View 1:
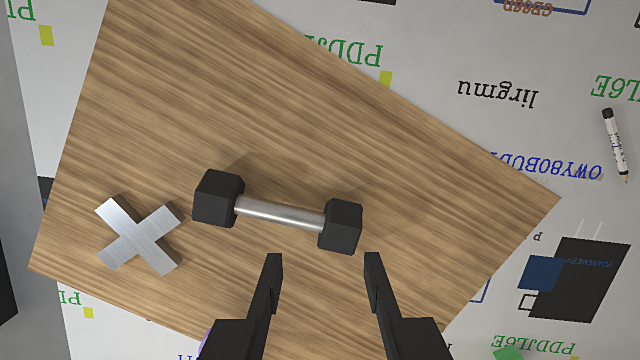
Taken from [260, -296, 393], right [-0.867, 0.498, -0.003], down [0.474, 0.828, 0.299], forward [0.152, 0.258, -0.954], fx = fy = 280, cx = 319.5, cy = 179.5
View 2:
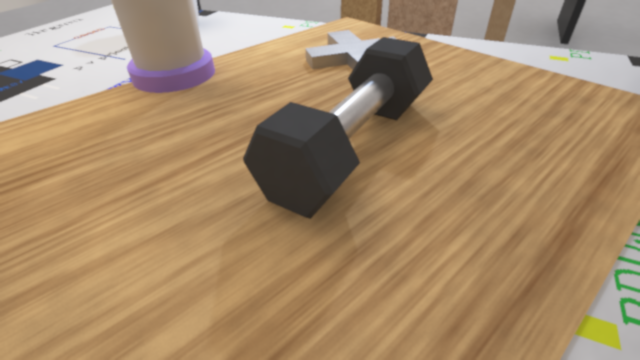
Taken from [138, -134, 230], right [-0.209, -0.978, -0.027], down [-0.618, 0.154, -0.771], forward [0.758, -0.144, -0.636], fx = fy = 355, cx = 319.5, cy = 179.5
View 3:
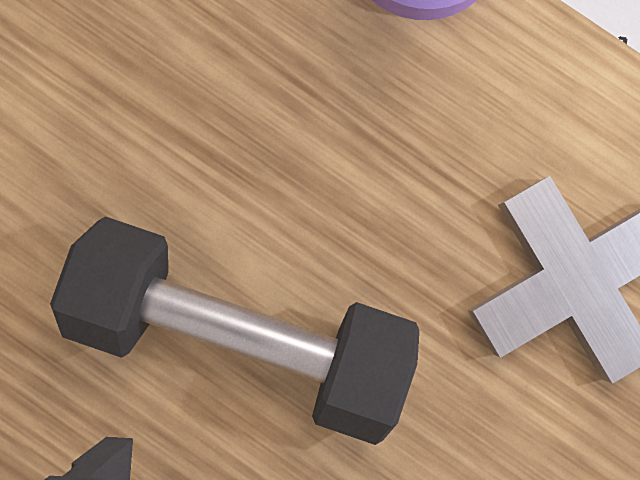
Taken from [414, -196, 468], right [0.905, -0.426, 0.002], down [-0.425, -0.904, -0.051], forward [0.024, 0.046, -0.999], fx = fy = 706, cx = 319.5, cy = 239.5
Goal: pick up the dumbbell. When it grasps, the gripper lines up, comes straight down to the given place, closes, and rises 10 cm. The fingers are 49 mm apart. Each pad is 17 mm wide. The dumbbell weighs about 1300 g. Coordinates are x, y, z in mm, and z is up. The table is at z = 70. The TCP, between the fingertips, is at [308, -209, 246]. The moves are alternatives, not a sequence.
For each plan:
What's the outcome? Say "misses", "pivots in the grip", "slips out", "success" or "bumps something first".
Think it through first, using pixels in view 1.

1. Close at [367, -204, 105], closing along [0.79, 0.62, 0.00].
Open fingertips: [271, 234] and [285, 197]
Their height above the table: 35 mm
Way in: clear.
The fingers overlap it by 6 mm from their tips.
They meet a corner or a slope.
That's too steep for friction to hold.
Answer: slips out

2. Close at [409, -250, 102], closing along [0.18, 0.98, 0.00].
Open fingertips: [215, 179] and [234, 218]
Their height above the table: 32 mm
Way in: a finger hits the dumbbell at [200, 188].
Answer: bumps something first
